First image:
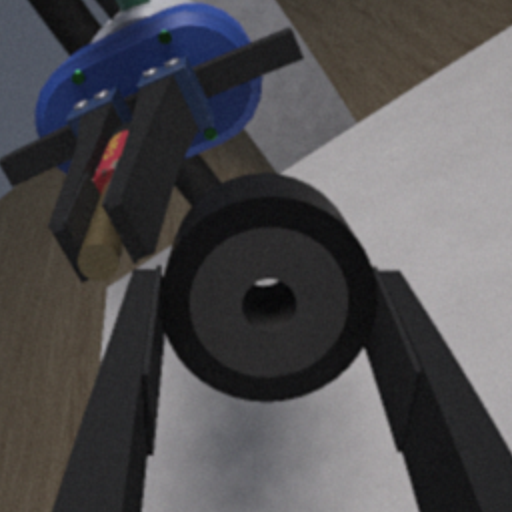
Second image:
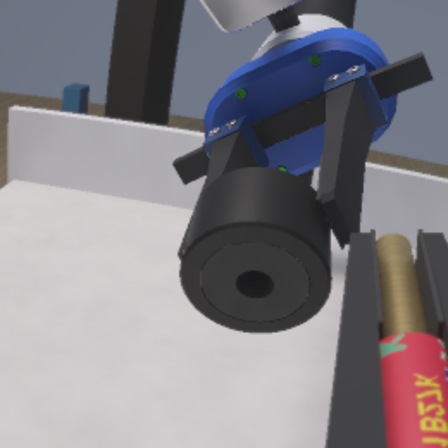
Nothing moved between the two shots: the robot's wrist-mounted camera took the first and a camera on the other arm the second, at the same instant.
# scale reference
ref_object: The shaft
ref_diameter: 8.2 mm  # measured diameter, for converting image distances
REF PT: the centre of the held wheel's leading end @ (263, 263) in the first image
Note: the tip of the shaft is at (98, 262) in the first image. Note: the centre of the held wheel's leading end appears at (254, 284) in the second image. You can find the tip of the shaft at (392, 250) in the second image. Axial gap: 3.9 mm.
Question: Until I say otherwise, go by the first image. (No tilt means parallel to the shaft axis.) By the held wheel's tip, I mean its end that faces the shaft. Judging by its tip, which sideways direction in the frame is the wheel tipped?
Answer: Right
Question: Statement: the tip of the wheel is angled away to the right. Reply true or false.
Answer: true
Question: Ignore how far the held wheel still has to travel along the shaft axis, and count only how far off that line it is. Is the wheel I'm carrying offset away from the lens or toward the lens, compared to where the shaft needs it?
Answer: It's offset toward the lens.
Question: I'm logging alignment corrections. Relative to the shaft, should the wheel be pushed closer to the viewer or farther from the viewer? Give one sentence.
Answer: It should be pushed farther from the viewer.
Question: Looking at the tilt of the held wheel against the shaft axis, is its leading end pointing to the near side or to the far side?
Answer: Far side
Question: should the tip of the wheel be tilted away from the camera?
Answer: no
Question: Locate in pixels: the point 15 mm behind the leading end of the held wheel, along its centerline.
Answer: (267, 290)
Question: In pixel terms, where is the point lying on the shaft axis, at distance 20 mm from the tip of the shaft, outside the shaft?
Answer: (82, 317)
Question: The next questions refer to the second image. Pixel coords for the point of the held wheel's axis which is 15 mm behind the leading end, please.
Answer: (259, 242)
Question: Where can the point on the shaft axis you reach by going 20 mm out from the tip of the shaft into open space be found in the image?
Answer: (386, 208)
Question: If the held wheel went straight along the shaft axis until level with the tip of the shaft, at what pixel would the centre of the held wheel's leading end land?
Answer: (252, 294)
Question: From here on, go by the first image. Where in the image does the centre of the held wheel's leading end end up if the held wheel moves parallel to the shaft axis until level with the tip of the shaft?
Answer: (262, 254)
